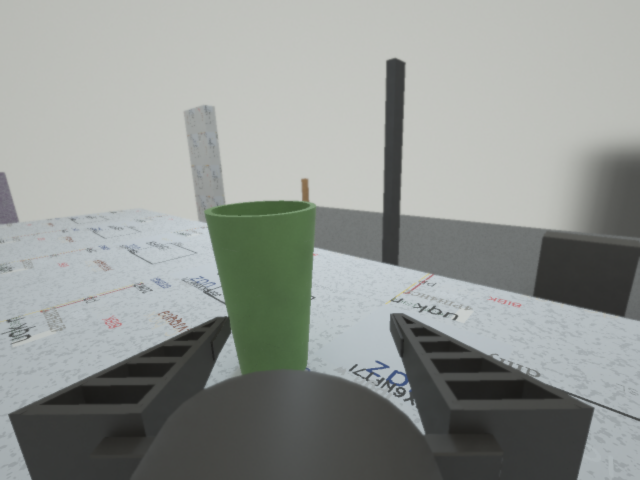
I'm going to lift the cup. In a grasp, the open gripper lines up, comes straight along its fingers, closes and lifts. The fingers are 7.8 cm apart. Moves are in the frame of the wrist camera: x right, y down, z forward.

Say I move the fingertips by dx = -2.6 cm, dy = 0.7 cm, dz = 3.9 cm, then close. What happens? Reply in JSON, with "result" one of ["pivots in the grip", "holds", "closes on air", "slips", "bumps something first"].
{"result": "holds"}

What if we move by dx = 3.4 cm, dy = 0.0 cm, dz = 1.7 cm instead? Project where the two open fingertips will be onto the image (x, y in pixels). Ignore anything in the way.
(301, 315) and (445, 313)

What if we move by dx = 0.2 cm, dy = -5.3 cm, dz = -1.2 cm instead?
(227, 215) and (400, 210)

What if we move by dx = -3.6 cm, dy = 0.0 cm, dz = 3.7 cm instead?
(190, 307) and (317, 305)

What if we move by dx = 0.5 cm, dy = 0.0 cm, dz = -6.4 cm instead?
(180, 389) and (464, 386)

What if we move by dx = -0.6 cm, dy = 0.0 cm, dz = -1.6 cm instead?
(206, 334) and (385, 330)

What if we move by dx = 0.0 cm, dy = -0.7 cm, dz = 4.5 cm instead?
(251, 293) and (373, 290)

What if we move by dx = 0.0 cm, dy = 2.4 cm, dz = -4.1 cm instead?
(196, 425) and (416, 422)
